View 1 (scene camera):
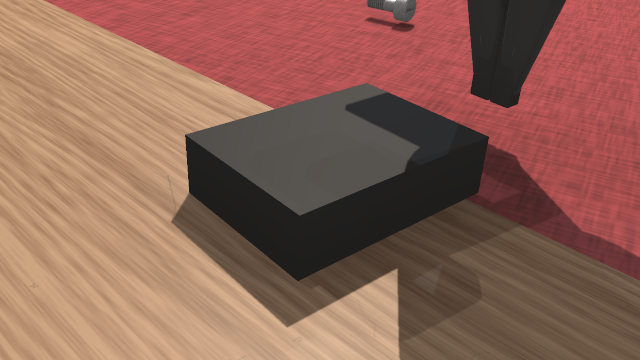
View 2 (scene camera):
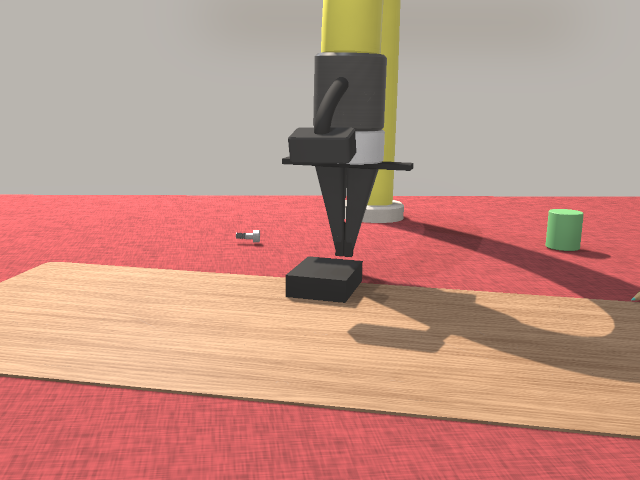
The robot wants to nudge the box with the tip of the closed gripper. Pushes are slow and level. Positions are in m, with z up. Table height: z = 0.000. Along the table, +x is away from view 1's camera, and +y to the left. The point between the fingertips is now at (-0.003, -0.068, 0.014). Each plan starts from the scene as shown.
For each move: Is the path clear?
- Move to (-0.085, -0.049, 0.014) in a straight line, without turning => No
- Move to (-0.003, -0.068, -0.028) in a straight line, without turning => No
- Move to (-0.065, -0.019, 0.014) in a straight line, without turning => No
